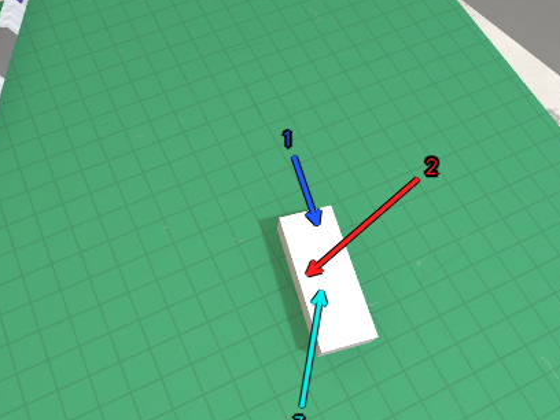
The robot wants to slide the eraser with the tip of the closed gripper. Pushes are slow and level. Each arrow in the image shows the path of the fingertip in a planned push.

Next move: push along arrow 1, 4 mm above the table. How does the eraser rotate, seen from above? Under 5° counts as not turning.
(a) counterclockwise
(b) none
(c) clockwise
b
